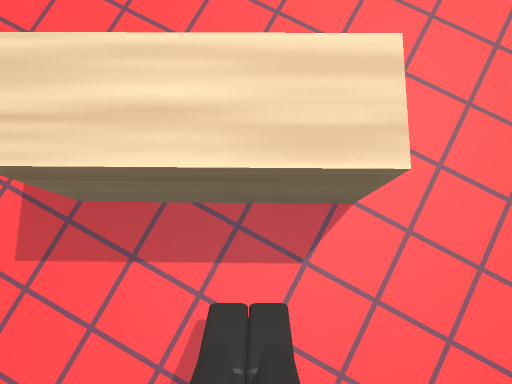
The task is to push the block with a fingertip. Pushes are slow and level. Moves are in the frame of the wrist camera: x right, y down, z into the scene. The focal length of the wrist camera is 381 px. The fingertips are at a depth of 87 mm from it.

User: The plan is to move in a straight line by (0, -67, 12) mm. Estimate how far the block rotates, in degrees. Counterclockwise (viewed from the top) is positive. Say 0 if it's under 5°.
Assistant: 39
